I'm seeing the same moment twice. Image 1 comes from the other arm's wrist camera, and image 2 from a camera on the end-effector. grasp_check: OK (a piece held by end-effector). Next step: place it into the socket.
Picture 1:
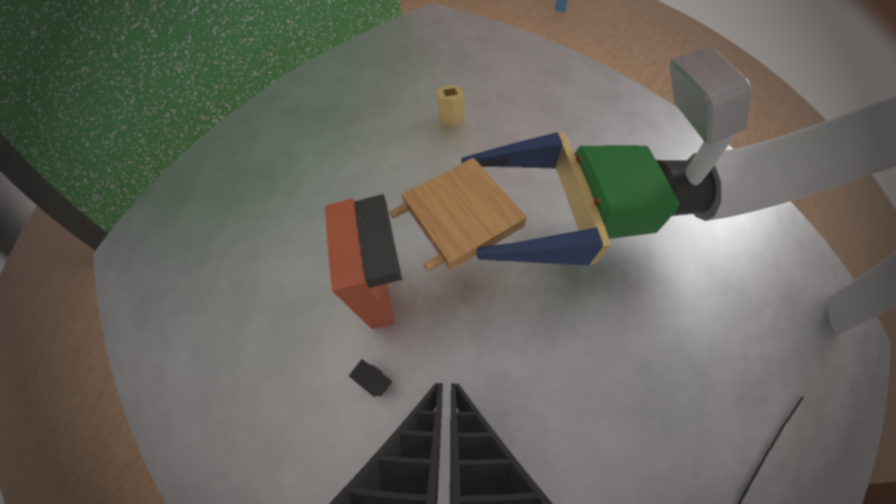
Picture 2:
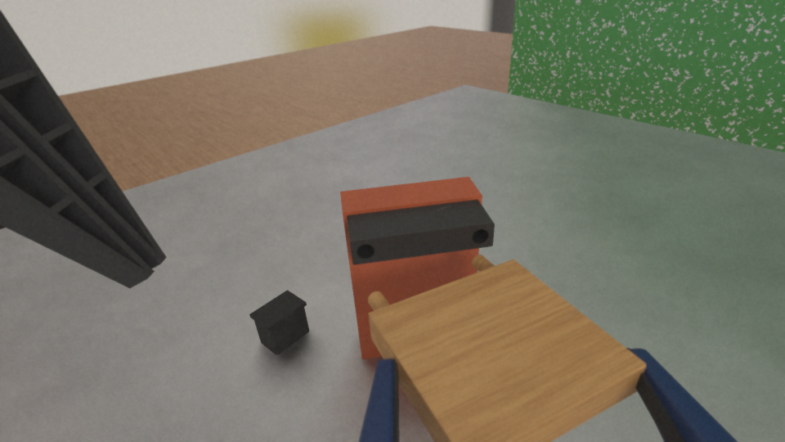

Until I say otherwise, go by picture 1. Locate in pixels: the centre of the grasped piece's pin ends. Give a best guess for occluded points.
(407, 240)

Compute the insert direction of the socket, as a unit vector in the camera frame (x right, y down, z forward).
[-0.97, 0.24, -0.08]

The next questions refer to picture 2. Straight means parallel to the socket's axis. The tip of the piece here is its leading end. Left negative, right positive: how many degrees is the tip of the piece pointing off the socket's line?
-17°

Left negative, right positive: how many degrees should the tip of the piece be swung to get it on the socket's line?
17°

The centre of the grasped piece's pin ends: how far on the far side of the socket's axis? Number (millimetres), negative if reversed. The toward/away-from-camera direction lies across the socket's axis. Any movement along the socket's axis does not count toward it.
9.4

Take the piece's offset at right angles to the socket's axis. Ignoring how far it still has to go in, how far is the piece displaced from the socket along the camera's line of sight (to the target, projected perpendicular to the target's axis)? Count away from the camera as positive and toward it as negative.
+9.4 mm

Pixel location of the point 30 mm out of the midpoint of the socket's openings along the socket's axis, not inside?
(444, 299)

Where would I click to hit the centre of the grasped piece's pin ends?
(428, 277)

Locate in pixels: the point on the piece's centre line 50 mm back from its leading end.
(521, 379)

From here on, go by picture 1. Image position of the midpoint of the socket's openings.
(392, 234)

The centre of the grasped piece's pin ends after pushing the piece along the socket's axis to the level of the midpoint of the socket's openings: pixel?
(395, 243)

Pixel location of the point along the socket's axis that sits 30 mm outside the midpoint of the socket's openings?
(445, 221)

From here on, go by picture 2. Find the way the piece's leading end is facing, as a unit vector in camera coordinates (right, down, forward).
[-0.45, -0.46, 0.77]

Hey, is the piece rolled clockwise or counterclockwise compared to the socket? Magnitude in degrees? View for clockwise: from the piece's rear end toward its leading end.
0°

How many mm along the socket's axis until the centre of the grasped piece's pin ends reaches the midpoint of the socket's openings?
7.0 mm

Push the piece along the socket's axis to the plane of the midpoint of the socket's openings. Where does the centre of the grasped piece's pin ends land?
(423, 265)

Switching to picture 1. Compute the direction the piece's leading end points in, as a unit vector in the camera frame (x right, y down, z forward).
[-0.85, 0.49, -0.21]

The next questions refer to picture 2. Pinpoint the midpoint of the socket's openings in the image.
(423, 244)
